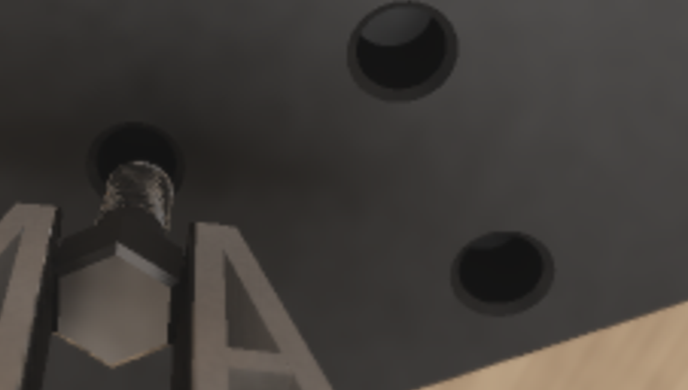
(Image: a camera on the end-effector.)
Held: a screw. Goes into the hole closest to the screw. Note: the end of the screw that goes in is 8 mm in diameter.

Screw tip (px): [140, 190]
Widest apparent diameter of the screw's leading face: 66 px
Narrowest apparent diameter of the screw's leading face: 59 px
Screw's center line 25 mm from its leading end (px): [116, 295]
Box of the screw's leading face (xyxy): [107, 160, 172, 219]
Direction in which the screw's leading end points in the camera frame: [0.17, -0.47, 0.87]
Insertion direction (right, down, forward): [0.16, -0.50, 0.85]
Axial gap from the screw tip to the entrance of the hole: 0.31 cm
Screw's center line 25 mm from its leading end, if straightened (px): [118, 304]
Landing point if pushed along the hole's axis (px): [142, 178]

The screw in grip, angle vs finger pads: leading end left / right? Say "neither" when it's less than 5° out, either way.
neither

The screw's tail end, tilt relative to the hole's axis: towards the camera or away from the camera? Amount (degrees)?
Towards, 2°

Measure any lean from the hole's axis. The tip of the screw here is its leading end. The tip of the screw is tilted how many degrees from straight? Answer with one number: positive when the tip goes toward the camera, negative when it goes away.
-2°

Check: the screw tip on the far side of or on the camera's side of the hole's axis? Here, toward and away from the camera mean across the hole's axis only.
Far side

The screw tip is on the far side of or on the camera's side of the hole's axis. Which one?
Far side
